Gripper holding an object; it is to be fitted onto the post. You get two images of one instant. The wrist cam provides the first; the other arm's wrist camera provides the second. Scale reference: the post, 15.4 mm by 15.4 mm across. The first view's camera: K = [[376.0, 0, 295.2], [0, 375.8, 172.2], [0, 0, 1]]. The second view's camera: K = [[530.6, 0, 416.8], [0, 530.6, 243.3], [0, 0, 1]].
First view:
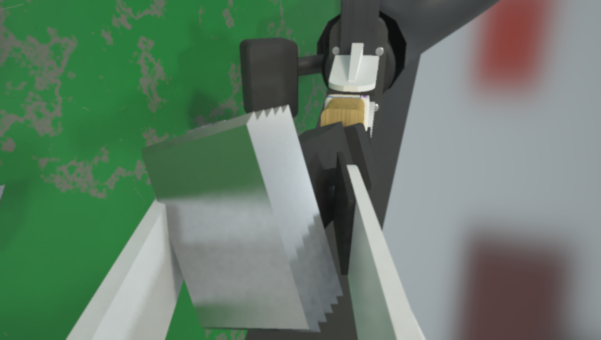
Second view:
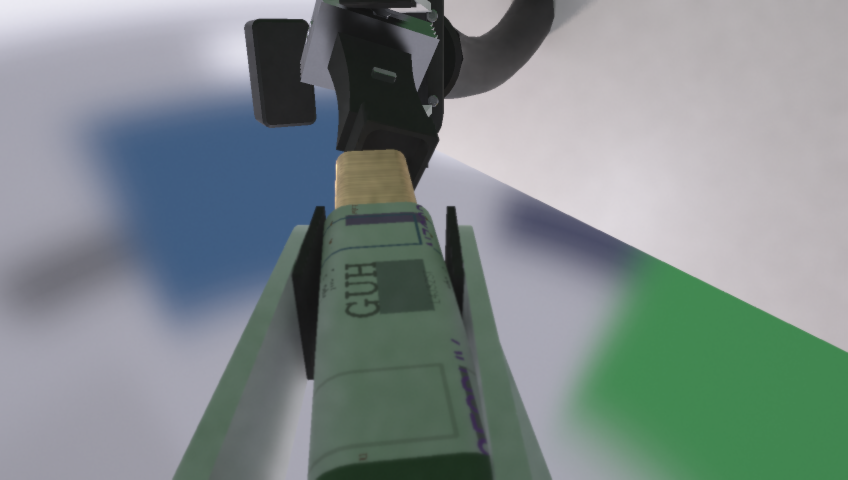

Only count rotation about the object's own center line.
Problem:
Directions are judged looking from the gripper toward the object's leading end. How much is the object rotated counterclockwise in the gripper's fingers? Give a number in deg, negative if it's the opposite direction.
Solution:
+18.4
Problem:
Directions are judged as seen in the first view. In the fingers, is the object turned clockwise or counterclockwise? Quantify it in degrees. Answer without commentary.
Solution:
Counterclockwise, 18.4°
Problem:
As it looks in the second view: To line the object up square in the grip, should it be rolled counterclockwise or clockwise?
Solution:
Counterclockwise
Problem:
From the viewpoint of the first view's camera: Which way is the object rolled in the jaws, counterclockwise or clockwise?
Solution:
Counterclockwise
